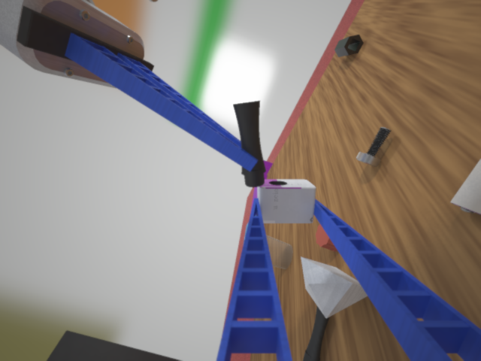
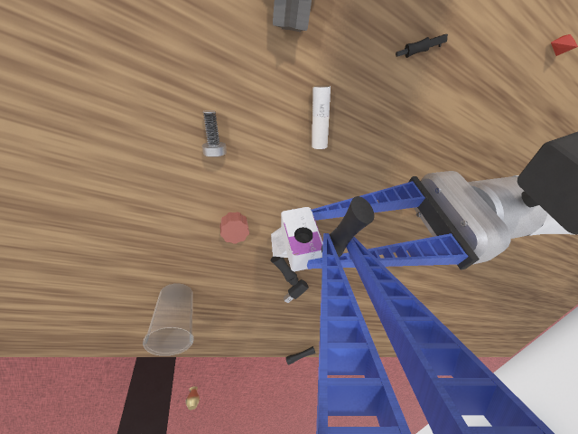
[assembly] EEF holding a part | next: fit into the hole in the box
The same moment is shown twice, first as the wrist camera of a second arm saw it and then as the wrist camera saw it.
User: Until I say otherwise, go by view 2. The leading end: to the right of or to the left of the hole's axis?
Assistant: Right

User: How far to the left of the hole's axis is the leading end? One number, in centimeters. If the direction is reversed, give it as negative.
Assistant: -1.92

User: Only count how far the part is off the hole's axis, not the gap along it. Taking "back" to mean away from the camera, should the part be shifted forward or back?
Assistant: back

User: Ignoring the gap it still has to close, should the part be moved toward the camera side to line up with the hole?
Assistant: No

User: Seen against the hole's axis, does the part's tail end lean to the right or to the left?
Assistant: Right

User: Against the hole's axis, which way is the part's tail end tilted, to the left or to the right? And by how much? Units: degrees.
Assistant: Right, 10°

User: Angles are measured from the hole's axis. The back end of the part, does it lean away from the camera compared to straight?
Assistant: No

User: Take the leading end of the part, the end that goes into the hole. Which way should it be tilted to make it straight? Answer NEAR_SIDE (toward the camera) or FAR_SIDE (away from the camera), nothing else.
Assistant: NEAR_SIDE
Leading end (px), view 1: [254, 183]
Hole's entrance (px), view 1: [278, 183]
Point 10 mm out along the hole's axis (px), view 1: [278, 168]
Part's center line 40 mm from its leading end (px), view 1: [248, 119]
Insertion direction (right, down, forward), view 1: [0.00, 0.97, 0.24]
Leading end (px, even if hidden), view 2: [330, 250]
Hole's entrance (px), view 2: [303, 235]
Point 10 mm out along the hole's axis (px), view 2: [304, 226]
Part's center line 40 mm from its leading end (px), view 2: [355, 219]
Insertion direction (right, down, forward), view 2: [-0.02, 0.59, 0.80]
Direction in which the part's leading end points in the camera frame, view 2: [-0.18, 0.51, 0.84]
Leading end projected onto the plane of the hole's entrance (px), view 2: [329, 253]
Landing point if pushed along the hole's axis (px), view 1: [254, 188]
